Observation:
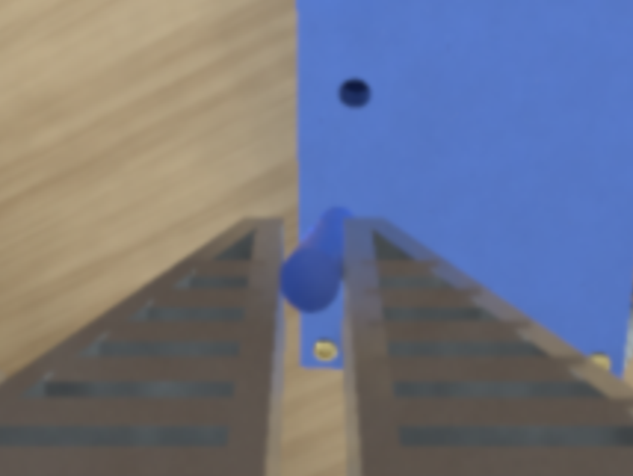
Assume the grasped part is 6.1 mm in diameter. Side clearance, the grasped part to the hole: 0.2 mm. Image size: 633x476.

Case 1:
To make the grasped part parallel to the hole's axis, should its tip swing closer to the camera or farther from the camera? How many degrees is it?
30 deg closer
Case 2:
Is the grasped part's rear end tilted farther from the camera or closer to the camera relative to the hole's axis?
closer
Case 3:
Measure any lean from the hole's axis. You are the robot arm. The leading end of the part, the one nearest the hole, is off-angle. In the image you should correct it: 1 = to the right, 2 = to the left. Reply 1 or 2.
2
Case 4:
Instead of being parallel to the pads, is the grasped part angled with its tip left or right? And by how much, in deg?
4 deg right
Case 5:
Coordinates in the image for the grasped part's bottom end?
(337, 227)
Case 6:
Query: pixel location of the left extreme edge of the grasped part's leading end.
(317, 225)
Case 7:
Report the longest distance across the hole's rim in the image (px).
34
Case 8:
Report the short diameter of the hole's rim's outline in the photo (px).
30
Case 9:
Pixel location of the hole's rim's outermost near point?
(356, 78)
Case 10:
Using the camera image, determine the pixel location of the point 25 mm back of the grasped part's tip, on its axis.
(328, 245)
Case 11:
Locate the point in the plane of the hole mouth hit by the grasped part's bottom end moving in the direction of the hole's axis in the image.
(349, 86)
